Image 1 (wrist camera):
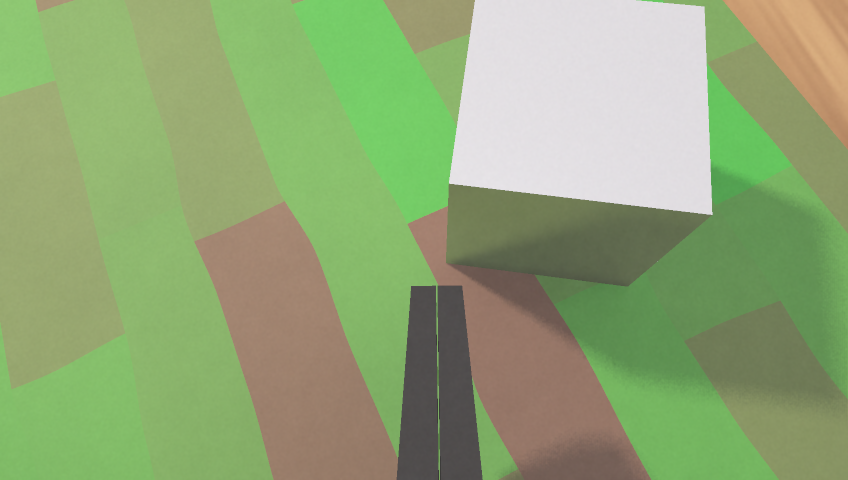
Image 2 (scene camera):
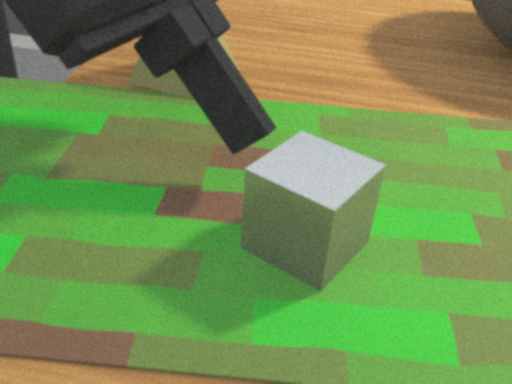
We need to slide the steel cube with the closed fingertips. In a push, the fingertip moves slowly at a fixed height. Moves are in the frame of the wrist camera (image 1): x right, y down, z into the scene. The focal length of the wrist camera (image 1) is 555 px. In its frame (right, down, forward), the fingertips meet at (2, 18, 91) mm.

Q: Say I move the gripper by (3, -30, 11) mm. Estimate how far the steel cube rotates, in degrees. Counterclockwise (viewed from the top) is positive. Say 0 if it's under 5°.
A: -26
